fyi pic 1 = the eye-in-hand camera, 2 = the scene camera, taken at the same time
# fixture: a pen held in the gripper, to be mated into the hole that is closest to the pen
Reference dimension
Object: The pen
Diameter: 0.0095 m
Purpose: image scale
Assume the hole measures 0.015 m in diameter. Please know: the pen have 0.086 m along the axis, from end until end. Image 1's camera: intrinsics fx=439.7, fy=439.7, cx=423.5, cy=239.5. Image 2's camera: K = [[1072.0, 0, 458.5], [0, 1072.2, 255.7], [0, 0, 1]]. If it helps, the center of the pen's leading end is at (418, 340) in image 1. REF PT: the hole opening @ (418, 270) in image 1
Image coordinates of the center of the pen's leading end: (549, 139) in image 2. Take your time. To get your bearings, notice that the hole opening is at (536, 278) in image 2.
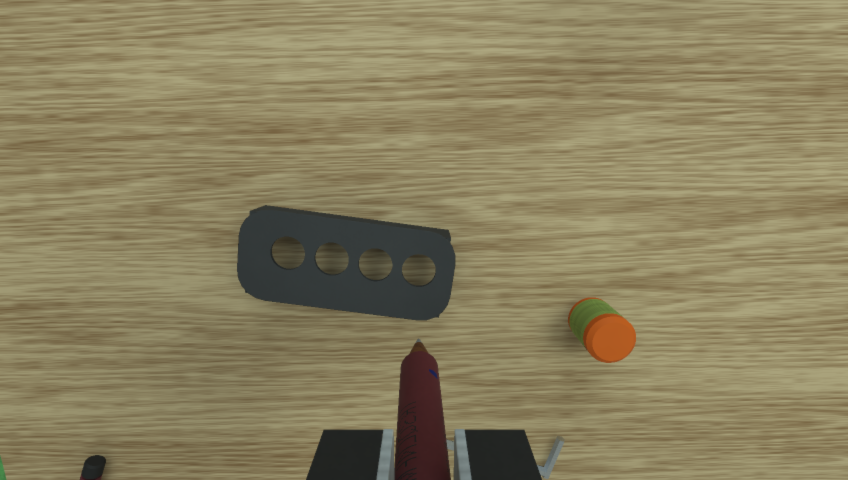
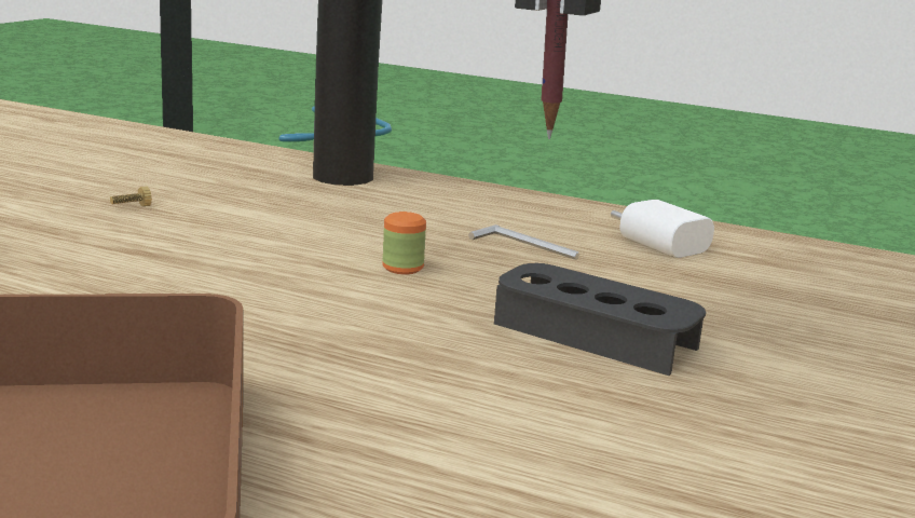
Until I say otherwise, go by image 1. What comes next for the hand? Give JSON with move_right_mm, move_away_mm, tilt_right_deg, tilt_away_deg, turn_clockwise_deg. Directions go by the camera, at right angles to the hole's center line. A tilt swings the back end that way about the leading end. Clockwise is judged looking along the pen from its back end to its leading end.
{"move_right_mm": -0.8, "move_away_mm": -1.9, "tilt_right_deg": -1, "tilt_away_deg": 1, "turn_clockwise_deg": 0}
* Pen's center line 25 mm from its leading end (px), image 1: (419, 383)
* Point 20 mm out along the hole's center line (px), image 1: (418, 284)
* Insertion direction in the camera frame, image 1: [0.00, -0.21, 0.98]
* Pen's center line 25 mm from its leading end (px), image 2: (552, 84)
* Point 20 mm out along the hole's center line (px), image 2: (540, 238)
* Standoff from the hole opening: 67 mm
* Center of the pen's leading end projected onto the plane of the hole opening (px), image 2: (536, 277)
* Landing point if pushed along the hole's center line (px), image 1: (420, 274)
